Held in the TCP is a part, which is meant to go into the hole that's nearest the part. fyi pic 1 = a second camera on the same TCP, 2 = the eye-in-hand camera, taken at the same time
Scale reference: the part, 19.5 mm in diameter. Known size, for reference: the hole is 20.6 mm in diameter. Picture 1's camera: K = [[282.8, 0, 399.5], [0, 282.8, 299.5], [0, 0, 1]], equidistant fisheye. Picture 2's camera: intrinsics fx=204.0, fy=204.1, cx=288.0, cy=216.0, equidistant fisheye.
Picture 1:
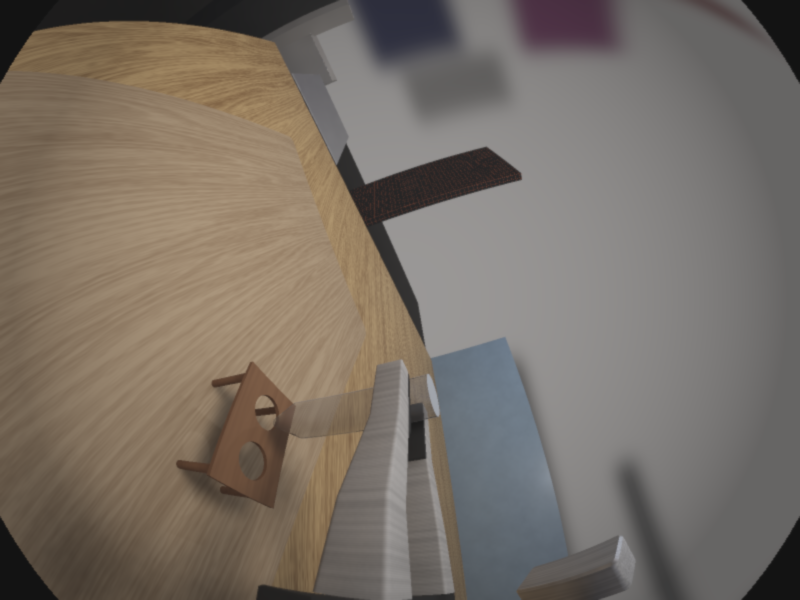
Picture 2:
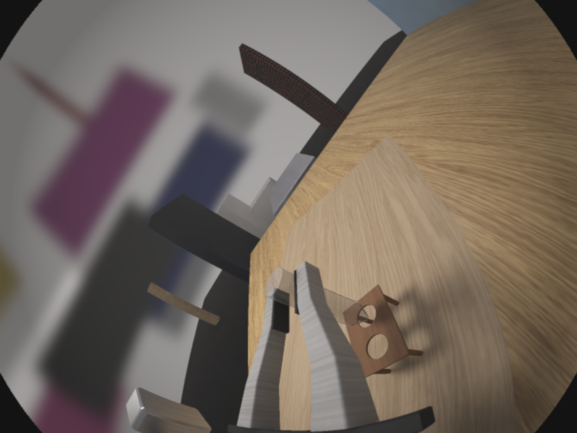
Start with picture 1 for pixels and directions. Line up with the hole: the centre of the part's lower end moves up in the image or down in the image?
Up
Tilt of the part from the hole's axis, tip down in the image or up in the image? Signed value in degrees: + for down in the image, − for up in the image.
0.4
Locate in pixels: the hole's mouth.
(267, 412)
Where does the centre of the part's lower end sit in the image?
(275, 423)
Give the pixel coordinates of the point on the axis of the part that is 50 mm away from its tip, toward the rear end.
(356, 411)
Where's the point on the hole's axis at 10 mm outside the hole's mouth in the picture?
(280, 410)
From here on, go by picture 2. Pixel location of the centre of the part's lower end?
(366, 318)
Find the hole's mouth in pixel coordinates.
(366, 315)
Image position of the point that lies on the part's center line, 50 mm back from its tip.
(320, 301)
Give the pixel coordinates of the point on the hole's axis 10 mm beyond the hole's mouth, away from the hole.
(358, 313)
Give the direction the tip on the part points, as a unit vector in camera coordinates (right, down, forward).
[0.82, 0.49, 0.29]
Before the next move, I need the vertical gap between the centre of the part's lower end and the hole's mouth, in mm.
5.8 mm
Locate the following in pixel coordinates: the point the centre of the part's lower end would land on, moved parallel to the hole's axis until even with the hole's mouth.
(370, 319)
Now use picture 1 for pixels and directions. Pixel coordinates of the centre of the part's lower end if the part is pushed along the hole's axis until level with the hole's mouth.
(268, 423)
